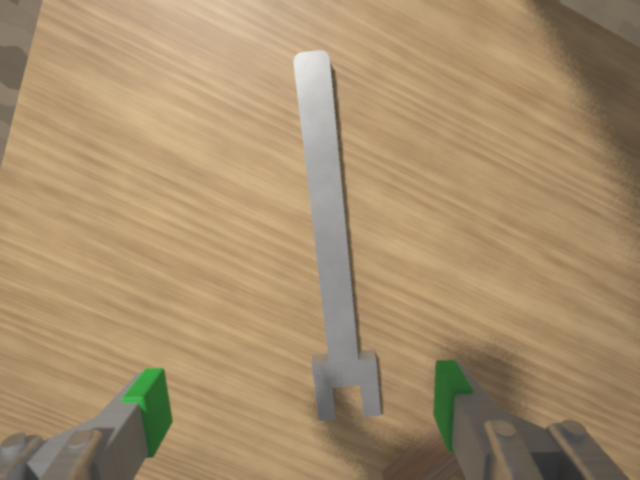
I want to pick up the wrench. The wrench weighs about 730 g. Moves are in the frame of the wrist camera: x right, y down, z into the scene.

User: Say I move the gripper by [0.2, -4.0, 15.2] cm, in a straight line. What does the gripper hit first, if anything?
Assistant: Nothing

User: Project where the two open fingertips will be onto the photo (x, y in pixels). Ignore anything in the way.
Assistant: [257, 251] and [371, 247]

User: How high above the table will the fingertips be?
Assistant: 1.4 cm

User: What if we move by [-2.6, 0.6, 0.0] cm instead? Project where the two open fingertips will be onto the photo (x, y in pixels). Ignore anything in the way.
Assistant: [85, 413] and [348, 407]

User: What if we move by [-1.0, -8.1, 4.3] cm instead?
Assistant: [187, 161] and [379, 153]
